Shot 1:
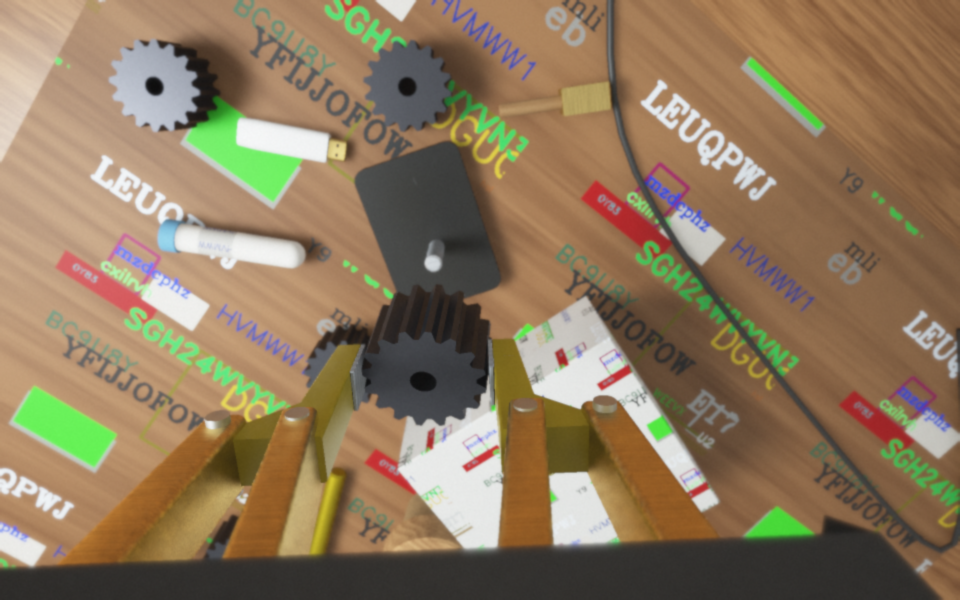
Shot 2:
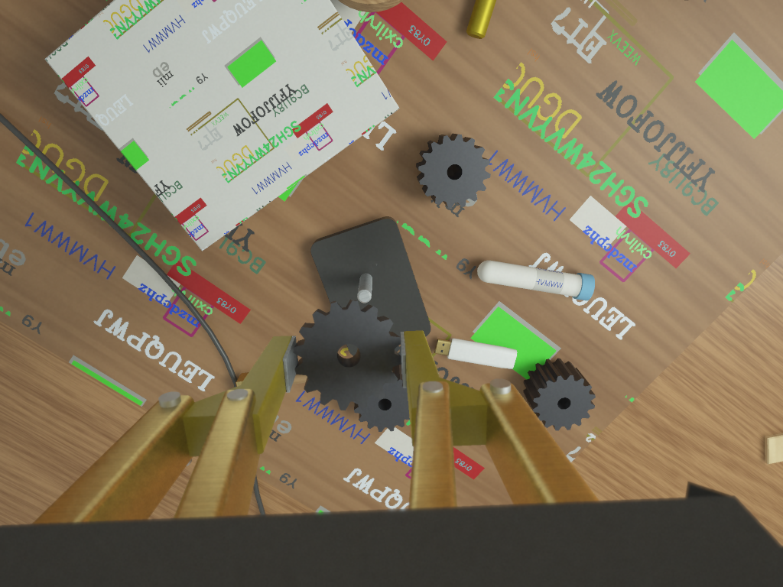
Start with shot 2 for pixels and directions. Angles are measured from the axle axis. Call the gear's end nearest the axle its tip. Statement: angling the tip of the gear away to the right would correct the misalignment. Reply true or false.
true
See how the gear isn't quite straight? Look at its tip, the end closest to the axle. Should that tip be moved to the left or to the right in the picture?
Right
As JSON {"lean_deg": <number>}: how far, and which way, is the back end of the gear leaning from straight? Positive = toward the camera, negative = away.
{"lean_deg": 17.9}
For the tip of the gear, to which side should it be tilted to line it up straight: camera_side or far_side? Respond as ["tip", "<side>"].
["tip", "camera_side"]
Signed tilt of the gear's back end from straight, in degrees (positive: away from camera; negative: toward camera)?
-17.9°
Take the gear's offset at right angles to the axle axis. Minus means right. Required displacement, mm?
-3.7 mm
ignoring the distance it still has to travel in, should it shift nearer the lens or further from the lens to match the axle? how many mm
further from the lens, 2.1 mm
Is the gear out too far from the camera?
No
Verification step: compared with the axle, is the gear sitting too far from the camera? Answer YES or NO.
NO
